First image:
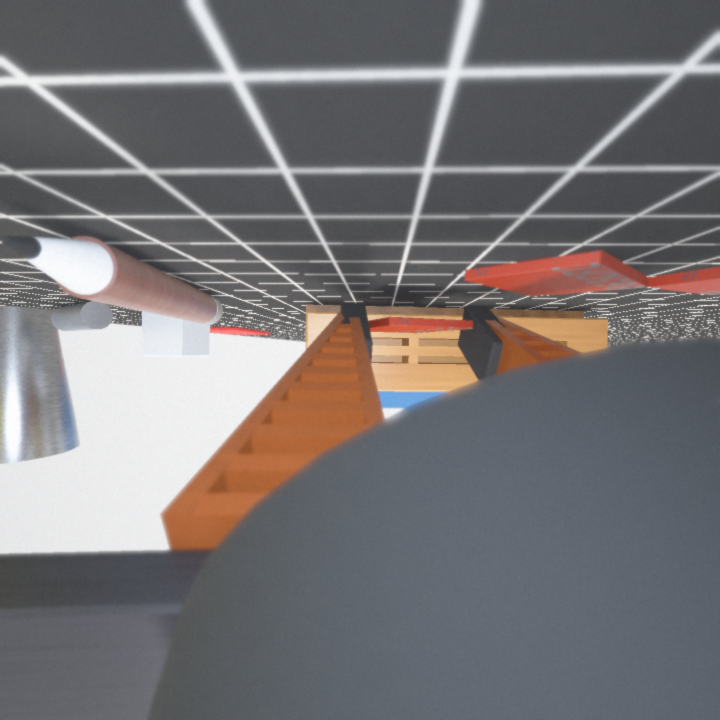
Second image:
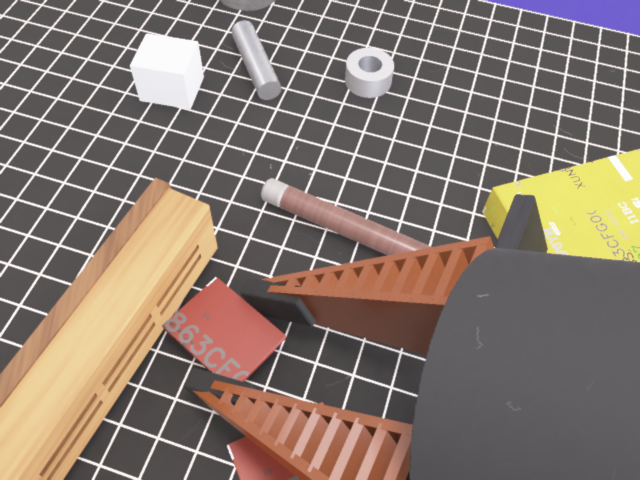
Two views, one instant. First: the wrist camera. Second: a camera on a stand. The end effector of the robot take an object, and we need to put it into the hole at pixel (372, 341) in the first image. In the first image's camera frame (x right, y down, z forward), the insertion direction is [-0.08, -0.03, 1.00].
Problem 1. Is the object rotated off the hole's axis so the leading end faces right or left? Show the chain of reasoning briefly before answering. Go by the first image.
Leading end at (382, 329)
30 mm back along its center line: (429, 323)
If it were straight, that would be at (398, 323)
The difference has a component of 31.7 px right
At about 3.91 px/mm, that's 31.7 / 3.91 = 8.1 mm
Its rear end leans asin(8.1 / 30) = 16° that way, so its leading end points left
Final answer: left
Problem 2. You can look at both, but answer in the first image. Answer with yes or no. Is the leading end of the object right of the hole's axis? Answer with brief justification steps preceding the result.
Leading end at (382, 329), hole at (372, 341)
Gap along the axis ≈ 4.4 mm
Pushed straight in, it lands at (381, 329)
Its miss has a component of 8.5 px right
Scale that way ≈ 2.98 px/mm
Offset = 8.5 / 2.98 = 2.9 mm
Final answer: yes
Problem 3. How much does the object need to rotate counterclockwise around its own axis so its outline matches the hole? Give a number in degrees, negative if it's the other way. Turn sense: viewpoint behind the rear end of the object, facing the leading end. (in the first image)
0
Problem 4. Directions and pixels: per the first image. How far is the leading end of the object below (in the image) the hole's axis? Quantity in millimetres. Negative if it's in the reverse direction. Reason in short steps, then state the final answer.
Leading end at (382, 329), hole at (372, 341)
Gap along the axis ≈ 4.4 mm
Pushed straight in, it lands at (381, 329)
Its miss has a component of 11.9 px up in the image
Scale that way ≈ 3.0 px/mm
Offset = 11.9 / 3.0 = 4.0 mm
Final answer: -4.0
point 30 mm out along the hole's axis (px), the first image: (385, 339)
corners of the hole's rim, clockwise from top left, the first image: (335, 336), (409, 338), (408, 346), (335, 344)
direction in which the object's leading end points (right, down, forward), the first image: [-0.35, -0.02, 0.94]
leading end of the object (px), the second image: (189, 301)
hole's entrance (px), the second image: (181, 284)
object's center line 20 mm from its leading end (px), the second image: (233, 339)
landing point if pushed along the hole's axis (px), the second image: (178, 296)
